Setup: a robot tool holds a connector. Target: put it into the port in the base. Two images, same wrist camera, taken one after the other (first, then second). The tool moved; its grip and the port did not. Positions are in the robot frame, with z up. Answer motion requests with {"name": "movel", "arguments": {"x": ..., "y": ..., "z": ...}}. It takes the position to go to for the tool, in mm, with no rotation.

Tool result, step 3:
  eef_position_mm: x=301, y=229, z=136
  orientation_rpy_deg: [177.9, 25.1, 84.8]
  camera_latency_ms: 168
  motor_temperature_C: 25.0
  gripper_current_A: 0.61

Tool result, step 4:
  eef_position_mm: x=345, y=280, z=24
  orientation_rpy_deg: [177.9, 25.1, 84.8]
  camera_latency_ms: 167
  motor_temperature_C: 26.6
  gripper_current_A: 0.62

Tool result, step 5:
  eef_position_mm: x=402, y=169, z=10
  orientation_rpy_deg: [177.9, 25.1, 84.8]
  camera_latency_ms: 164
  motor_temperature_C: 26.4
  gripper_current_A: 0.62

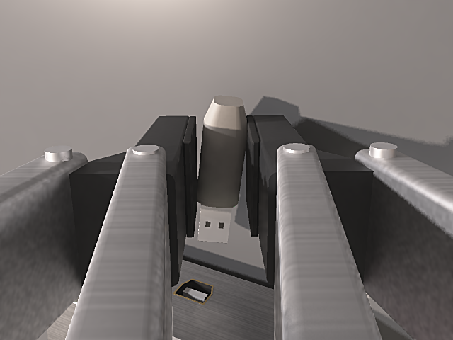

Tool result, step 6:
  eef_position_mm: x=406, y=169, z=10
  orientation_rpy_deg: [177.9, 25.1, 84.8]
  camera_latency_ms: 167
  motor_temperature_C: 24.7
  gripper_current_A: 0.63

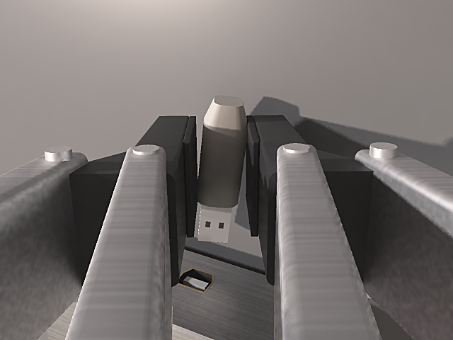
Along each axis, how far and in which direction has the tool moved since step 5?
x=4, y=0, z=0

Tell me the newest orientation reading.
[177.9, 25.1, 84.8]
